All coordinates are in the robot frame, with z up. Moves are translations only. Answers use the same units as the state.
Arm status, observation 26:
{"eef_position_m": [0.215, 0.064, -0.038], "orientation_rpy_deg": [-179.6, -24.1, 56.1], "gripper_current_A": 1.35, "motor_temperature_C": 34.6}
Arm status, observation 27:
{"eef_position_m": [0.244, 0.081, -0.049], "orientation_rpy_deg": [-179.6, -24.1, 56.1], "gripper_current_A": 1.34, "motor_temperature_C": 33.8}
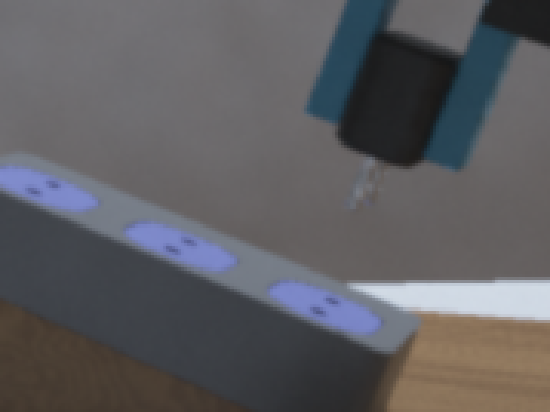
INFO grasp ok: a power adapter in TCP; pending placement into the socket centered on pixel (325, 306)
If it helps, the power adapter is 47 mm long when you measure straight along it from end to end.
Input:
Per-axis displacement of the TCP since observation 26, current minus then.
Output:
[0.029, 0.017, -0.011]
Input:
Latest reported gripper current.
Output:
1.34 A
